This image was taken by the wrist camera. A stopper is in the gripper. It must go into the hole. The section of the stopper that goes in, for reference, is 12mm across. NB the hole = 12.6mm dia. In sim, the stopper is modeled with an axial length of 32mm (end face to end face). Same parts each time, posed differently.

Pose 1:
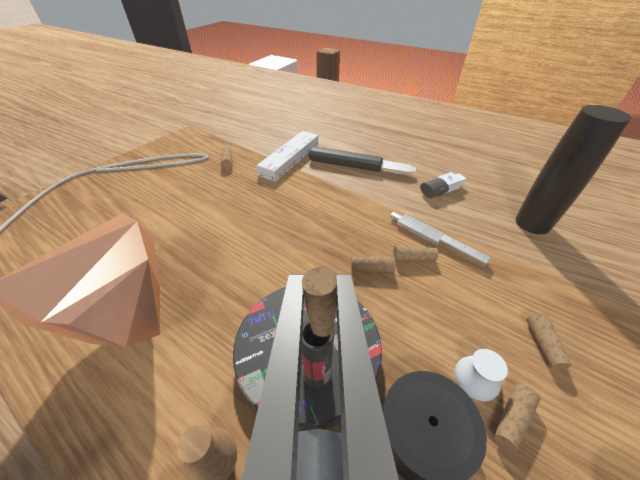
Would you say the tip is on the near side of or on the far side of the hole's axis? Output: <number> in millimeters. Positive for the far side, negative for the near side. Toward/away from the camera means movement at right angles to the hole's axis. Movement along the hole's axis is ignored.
+0.2
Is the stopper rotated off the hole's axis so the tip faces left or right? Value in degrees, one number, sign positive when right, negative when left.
+3
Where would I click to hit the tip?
(322, 325)

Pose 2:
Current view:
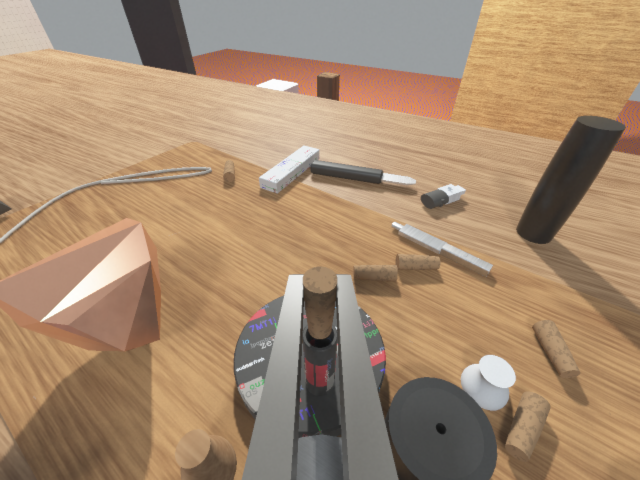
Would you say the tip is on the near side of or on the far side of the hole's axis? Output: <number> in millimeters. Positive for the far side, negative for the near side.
0.0
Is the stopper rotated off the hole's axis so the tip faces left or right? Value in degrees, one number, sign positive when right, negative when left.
0
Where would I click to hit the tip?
(319, 328)

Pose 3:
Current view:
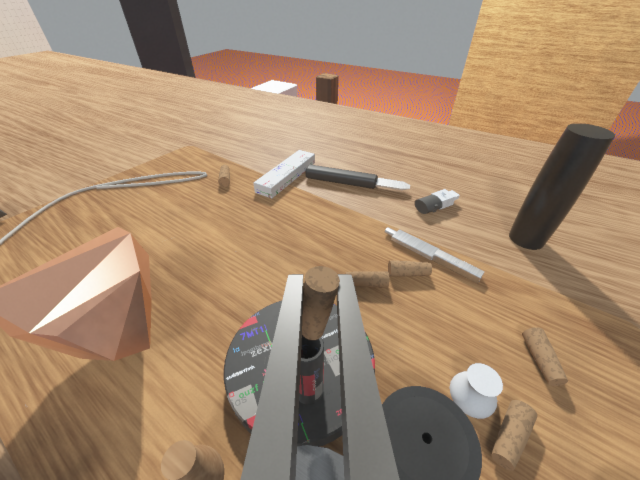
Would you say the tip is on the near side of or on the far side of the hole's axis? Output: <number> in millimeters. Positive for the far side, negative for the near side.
+1.5
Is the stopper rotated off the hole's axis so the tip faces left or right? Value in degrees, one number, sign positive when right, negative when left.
-8
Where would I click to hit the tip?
(312, 329)

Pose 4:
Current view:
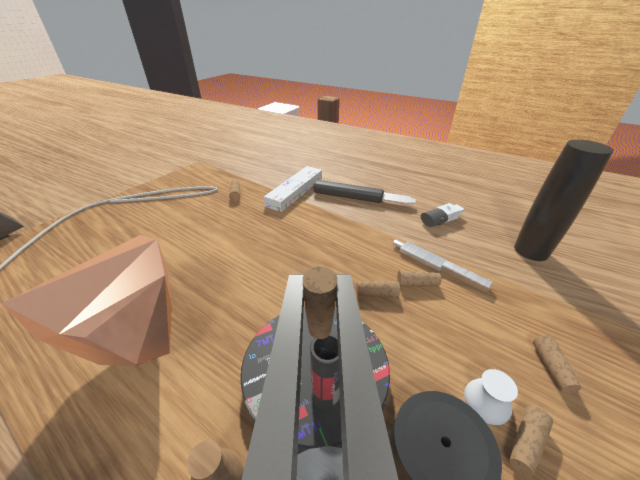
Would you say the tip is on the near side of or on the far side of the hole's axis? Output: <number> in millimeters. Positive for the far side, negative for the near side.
+0.2
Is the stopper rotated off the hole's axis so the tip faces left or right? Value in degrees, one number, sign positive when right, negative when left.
0
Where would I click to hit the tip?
(319, 328)

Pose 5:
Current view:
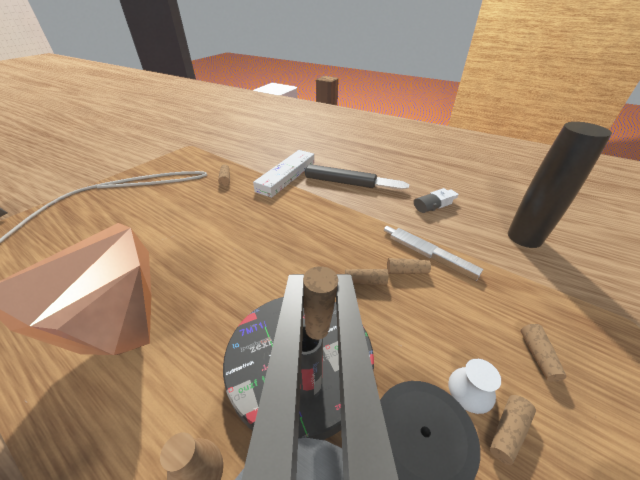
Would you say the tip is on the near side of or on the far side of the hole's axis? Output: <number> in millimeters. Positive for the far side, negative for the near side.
-0.4
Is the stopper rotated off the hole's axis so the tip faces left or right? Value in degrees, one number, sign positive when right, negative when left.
-3
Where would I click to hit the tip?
(317, 329)

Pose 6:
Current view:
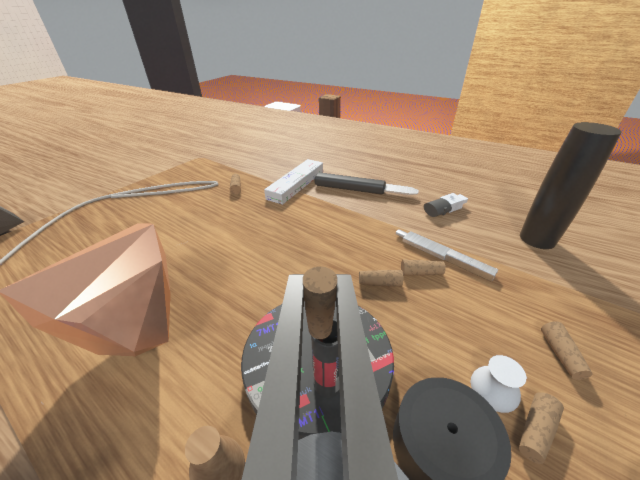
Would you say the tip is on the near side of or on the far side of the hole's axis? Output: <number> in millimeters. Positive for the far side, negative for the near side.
-1.8
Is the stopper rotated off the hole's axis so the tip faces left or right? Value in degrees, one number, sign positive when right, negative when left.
-1
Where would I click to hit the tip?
(319, 328)

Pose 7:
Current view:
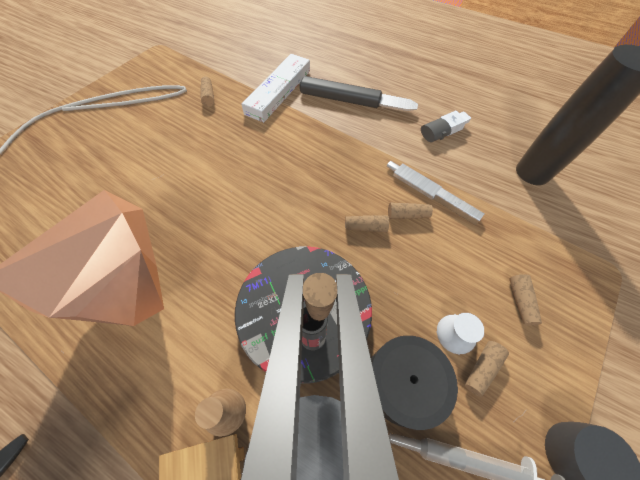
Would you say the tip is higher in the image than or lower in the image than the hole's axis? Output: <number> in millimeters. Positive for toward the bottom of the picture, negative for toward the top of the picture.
-1.6
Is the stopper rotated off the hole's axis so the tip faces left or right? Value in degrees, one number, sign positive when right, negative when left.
0
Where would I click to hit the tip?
(319, 309)

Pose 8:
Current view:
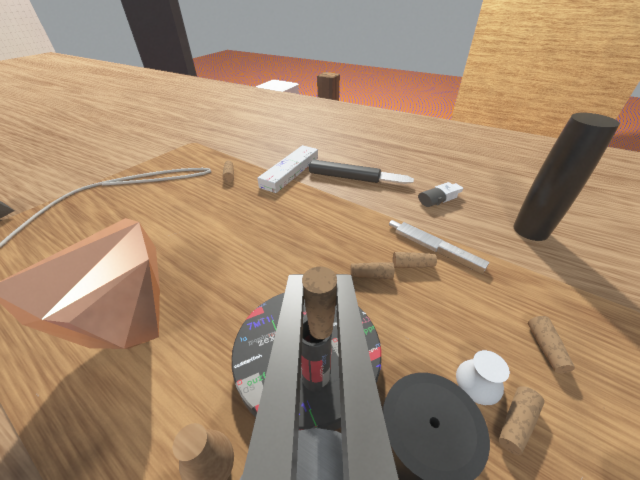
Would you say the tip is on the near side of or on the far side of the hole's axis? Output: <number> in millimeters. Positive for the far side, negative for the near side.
-2.6
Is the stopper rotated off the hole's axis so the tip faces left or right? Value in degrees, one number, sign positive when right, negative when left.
+1
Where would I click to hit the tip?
(321, 328)
